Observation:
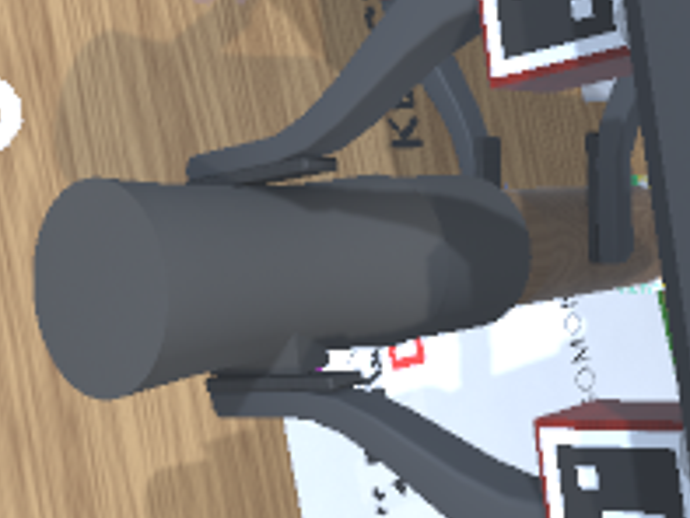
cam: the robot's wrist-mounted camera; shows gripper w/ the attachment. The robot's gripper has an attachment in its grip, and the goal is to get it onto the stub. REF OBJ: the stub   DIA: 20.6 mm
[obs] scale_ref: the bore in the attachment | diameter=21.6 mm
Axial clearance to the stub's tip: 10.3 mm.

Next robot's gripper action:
It's lined up and straight, so guide it straight on.
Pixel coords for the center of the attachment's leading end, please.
[463, 251]
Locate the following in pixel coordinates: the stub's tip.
[497, 249]
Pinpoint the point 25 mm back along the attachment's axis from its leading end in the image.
[369, 261]
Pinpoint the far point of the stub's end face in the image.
[447, 254]
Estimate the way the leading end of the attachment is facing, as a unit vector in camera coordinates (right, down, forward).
[0.73, -0.02, 0.69]
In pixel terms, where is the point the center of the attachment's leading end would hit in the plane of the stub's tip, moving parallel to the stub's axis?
[497, 248]
